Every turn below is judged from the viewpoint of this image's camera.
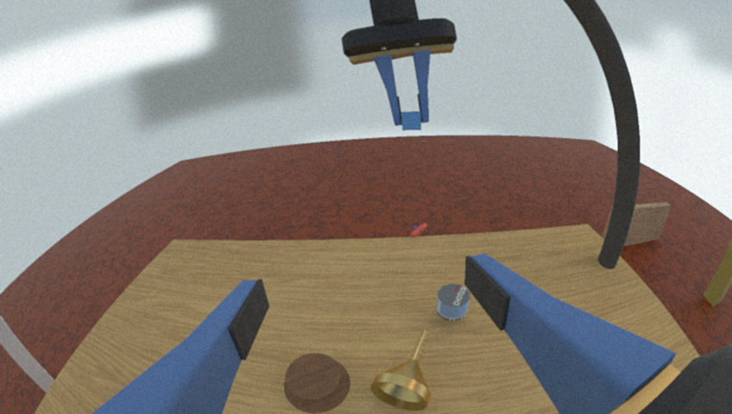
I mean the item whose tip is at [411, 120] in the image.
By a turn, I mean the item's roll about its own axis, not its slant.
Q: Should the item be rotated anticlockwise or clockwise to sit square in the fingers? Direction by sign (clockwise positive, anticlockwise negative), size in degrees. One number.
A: -5
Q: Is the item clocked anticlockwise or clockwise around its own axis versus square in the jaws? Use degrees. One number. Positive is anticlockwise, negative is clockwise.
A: -5
